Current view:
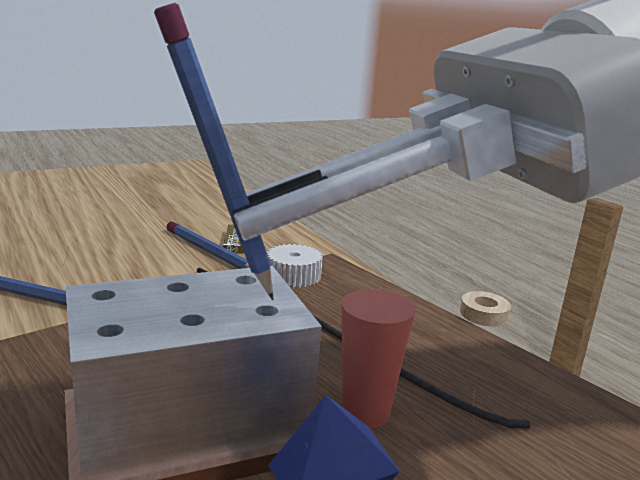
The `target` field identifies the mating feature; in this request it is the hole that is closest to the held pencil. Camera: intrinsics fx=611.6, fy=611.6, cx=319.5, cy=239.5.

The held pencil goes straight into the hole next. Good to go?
No. Swing the held pencil's tail end 20° right and 5° to the far side, pivoting on its lower end. Move the held pencil 2 mm left and 2 mm to the near side. Then guide it straight in.
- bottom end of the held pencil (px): [272, 299]
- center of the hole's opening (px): [266, 310]
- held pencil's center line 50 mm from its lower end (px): [235, 197]
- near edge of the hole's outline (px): [266, 316]
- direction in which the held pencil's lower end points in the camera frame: [0.27, 0.86, 0.43]
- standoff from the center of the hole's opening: 5 mm
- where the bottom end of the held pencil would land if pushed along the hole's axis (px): [272, 309]
